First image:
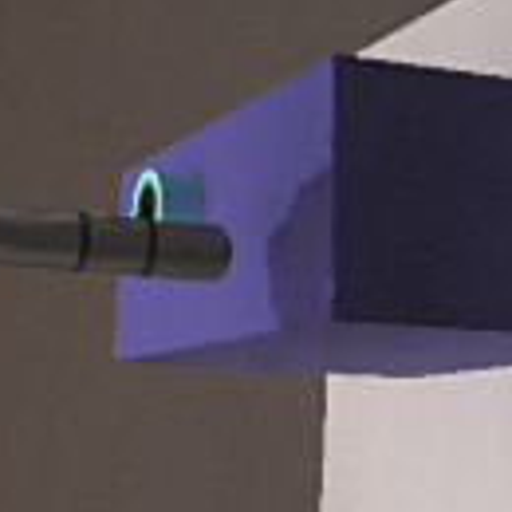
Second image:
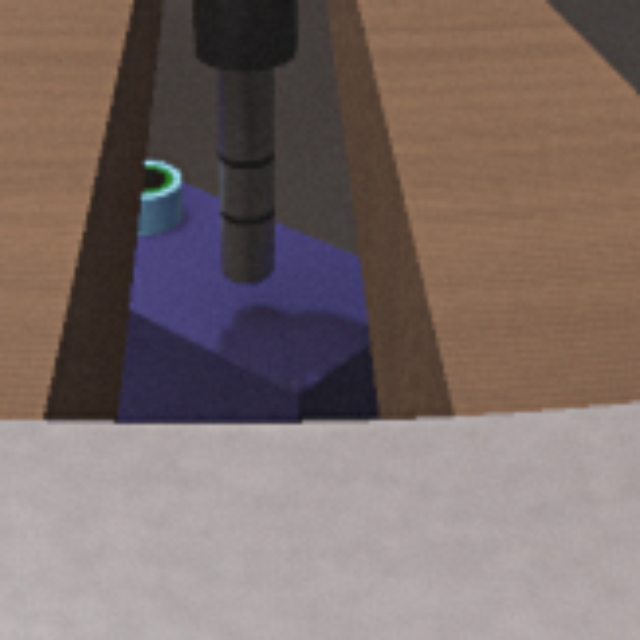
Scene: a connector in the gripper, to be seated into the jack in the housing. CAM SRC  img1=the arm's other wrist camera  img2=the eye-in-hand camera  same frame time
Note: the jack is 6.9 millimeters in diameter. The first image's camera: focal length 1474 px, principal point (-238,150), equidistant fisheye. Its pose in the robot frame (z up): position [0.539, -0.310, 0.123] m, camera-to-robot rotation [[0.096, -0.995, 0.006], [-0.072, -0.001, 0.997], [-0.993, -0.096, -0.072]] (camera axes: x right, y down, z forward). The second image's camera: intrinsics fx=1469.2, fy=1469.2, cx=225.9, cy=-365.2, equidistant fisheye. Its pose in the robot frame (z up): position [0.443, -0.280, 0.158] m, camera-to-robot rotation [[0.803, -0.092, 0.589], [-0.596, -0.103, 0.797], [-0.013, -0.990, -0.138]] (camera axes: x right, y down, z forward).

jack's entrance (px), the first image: (146,211)
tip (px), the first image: (224,254)
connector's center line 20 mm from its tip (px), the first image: (50,239)
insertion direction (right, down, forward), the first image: [0.99, 0.10, 0.07]
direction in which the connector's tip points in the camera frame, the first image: [0.99, 0.10, 0.07]
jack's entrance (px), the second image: (142,179)
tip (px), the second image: (247,275)
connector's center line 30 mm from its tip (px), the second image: (245,50)
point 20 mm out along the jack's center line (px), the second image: (137,45)
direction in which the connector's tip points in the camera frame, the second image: [0.01, 0.99, 0.14]
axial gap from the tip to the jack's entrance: 0.2 mm
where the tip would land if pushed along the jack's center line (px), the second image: (247,276)
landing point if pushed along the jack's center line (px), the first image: (225,254)
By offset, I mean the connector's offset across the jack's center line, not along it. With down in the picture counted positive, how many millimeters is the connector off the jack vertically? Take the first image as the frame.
4.2 mm
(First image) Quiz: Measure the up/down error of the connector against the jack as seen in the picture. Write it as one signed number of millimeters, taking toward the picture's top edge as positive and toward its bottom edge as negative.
-4.2 mm
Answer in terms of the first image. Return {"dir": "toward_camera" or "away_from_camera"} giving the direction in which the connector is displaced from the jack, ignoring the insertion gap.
{"dir": "toward_camera"}
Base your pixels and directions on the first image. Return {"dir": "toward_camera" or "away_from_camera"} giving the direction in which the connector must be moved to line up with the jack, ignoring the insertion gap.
{"dir": "away_from_camera"}
